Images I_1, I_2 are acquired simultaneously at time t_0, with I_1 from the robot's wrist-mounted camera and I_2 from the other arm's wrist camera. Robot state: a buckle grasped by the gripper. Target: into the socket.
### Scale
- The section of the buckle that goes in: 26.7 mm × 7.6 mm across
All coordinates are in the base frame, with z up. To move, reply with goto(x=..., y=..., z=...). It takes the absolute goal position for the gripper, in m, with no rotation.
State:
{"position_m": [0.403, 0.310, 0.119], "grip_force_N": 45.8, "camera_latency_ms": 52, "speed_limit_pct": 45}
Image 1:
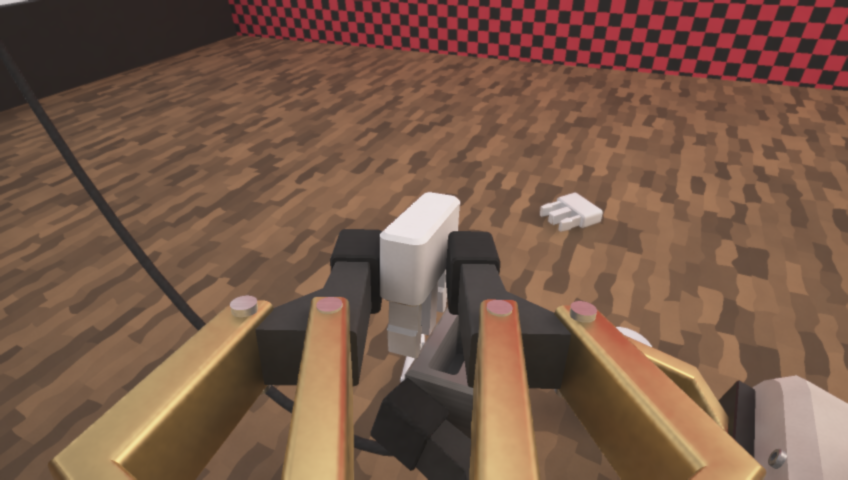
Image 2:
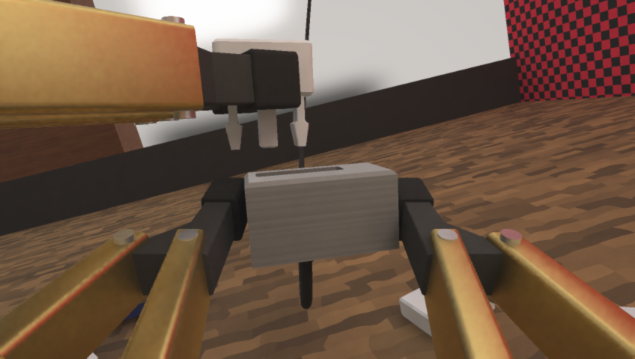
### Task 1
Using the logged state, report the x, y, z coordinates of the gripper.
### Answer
[0.403, 0.310, 0.119]
